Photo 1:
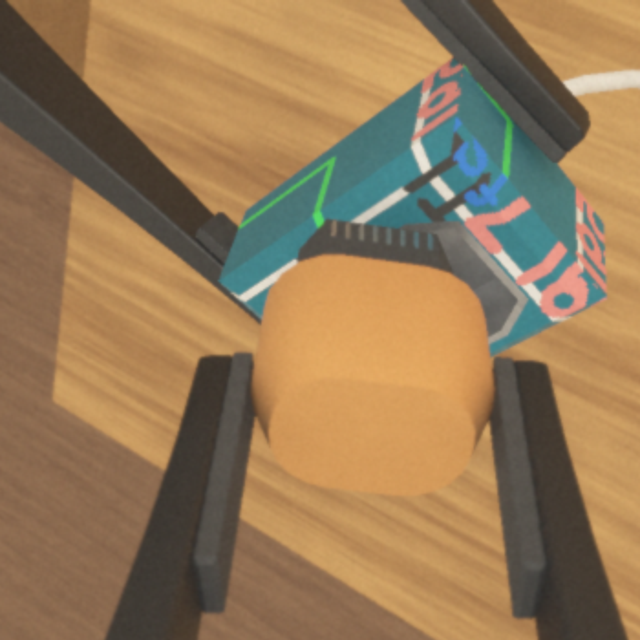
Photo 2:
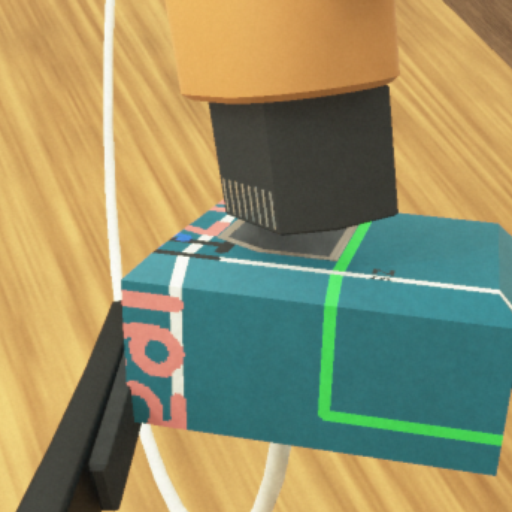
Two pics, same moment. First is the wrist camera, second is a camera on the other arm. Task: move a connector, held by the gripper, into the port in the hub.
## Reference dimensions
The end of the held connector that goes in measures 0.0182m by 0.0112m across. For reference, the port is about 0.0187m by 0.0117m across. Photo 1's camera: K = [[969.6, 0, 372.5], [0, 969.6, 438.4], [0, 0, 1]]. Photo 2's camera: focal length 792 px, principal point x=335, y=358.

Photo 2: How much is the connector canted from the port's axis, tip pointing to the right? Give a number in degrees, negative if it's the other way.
9
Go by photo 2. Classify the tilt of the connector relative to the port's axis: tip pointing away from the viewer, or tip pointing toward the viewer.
toward
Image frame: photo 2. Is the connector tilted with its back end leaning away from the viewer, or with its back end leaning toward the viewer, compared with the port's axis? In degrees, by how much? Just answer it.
away, 2°
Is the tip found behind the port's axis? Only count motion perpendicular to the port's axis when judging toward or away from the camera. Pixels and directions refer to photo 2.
no
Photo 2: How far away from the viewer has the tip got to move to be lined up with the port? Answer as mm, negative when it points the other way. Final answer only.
10
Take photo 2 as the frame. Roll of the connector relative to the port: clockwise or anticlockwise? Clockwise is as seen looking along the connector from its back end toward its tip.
anticlockwise
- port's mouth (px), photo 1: x=449, y=287
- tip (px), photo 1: x=374, y=267
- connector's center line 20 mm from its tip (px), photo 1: x=373, y=371
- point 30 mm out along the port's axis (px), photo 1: x=424, y=469
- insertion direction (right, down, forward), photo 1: [0.14, -0.73, 0.67]
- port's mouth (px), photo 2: x=294, y=227
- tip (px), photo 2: x=301, y=213
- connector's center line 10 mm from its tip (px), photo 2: x=289, y=111
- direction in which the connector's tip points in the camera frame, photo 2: [0.10, 0.91, 0.40]
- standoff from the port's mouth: 4 mm
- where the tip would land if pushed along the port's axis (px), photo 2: x=300, y=255
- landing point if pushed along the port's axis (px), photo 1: x=379, y=244
